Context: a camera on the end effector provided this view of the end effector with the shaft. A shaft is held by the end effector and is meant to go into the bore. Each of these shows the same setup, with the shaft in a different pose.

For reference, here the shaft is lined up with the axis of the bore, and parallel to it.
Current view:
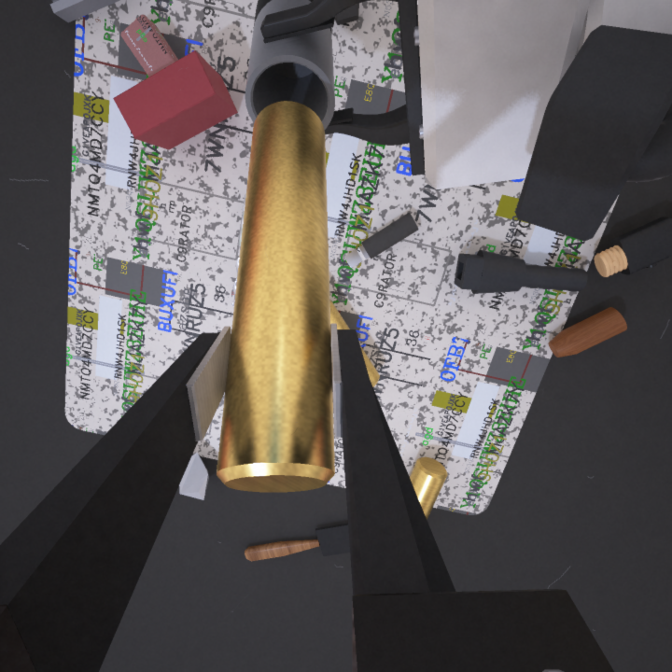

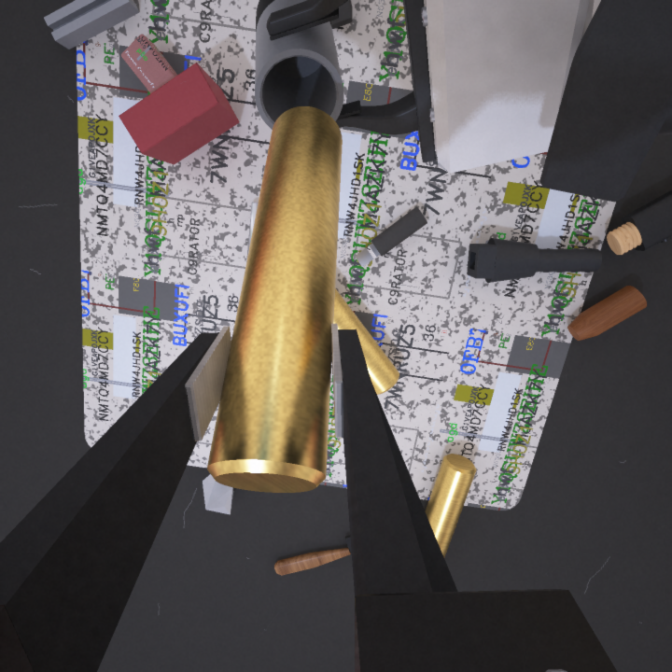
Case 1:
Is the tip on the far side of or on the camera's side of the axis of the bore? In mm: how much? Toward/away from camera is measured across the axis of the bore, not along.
3 mm to the far side

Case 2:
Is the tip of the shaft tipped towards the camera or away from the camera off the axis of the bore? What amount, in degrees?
0°
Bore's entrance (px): x=299, y=98
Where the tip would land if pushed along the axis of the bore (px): x=304, y=106
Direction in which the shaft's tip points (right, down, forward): [0.05, -0.86, 0.50]
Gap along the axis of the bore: 21 mm

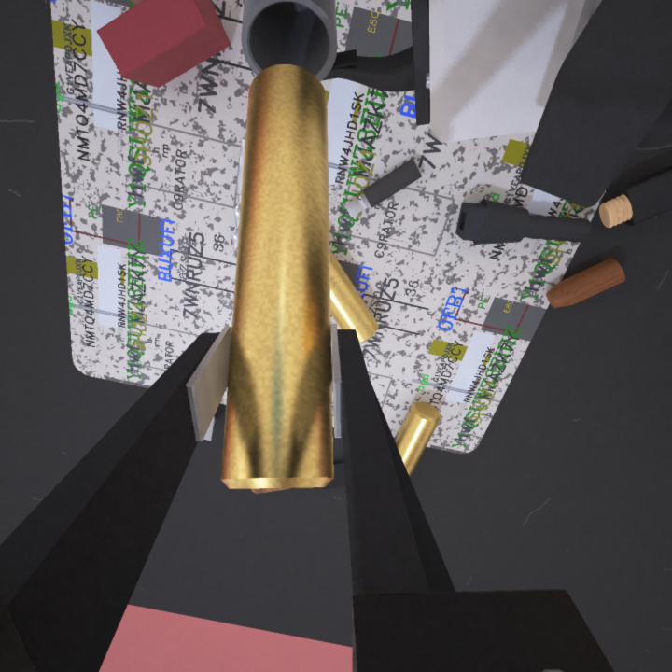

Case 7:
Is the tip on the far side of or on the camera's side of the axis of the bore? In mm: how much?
2 mm to the camera's side

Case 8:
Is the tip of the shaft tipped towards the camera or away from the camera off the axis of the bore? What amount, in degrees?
1° towards
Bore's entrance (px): x=289, y=47
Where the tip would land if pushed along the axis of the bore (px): x=289, y=41
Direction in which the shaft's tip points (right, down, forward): [-0.01, -0.94, 0.34]
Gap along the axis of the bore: 28 mm

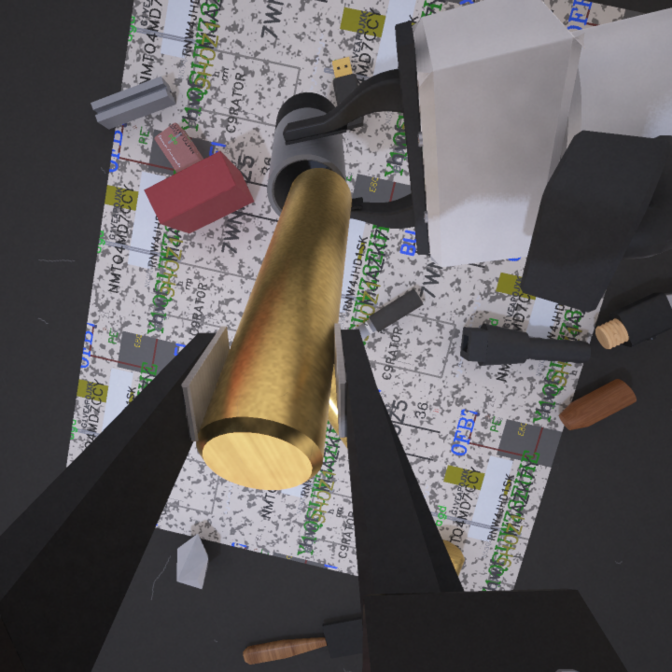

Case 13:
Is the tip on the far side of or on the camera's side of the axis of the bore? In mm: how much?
2 mm to the camera's side

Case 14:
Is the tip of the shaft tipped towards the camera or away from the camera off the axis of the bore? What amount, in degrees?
7° away
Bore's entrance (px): x=307, y=193
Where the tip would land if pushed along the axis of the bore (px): x=320, y=189
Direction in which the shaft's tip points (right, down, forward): [0.09, -0.68, 0.73]
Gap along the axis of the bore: 6 mm

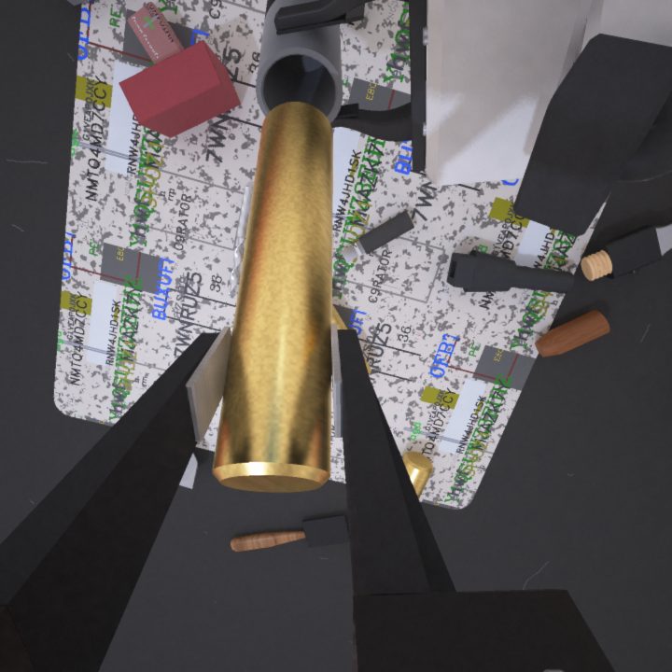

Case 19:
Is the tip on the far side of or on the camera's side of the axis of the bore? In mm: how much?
1 mm to the camera's side

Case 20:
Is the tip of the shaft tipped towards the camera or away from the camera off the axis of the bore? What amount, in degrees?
0°
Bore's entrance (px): x=299, y=95
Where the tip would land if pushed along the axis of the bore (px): x=299, y=92
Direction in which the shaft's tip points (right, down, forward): [0.01, -0.87, 0.49]
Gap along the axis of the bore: 26 mm

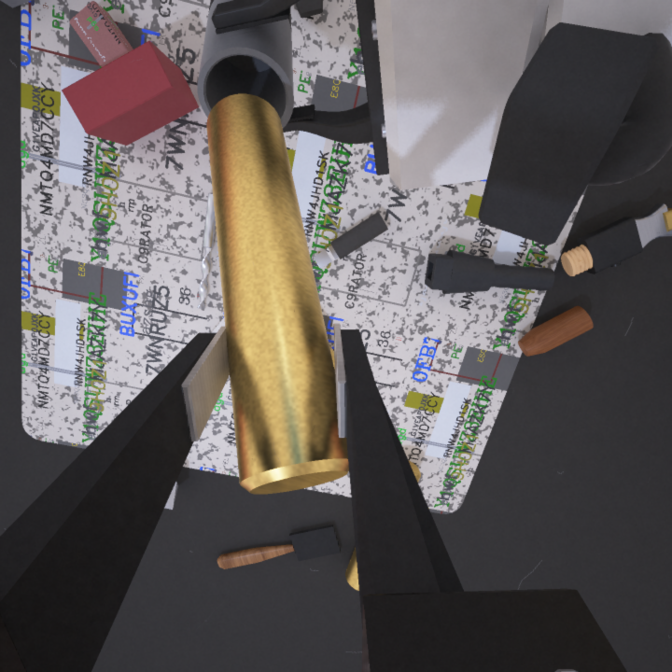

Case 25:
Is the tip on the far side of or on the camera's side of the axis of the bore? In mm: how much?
2 mm to the far side

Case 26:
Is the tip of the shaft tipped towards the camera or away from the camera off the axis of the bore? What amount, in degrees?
0°
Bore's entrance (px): x=246, y=98
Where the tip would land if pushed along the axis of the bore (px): x=245, y=103
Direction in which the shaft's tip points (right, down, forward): [-0.19, -0.88, 0.44]
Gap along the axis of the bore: 13 mm

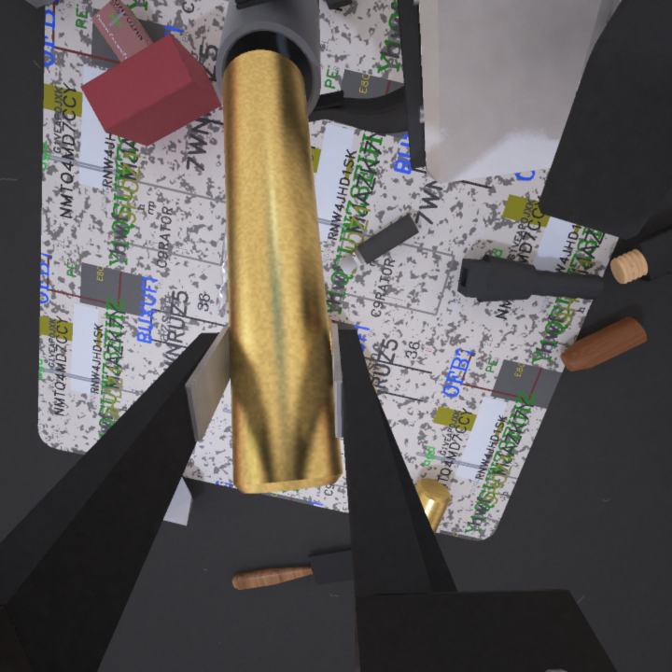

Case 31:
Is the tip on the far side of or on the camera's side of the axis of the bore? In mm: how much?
2 mm to the camera's side

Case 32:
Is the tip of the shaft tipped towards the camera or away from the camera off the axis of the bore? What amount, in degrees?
12° towards
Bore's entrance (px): x=269, y=81
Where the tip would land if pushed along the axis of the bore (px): x=264, y=75
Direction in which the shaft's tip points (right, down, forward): [-0.09, -0.96, 0.28]
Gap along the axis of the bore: 5 mm

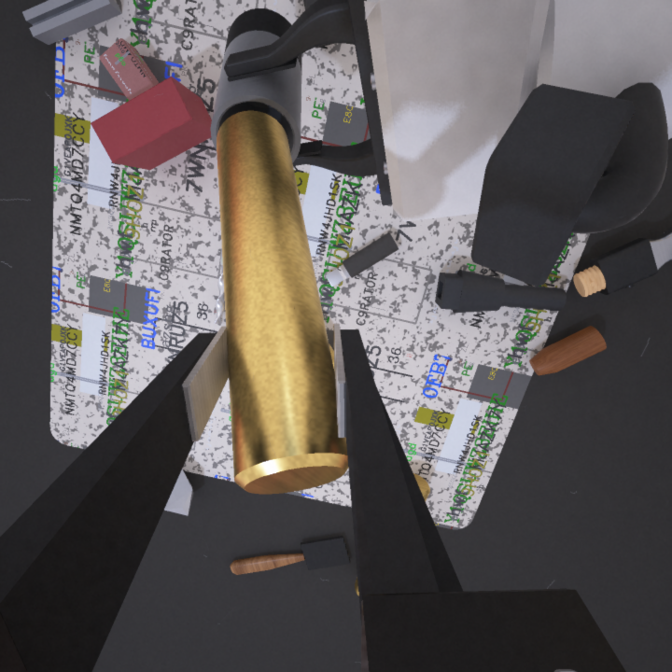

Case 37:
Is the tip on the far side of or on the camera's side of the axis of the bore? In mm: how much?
4 mm to the camera's side

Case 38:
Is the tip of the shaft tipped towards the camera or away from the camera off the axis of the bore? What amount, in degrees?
4° away
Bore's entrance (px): x=256, y=139
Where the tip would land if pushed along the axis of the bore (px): x=254, y=128
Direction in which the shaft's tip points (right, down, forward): [-0.17, -0.84, 0.51]
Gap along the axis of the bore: 8 mm
